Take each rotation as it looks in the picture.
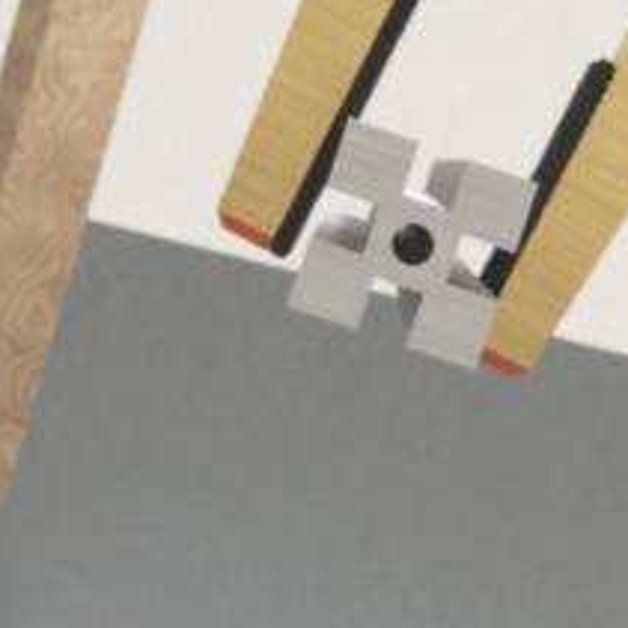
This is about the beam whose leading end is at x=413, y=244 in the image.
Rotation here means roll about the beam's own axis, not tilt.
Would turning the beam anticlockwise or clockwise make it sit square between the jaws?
Clockwise
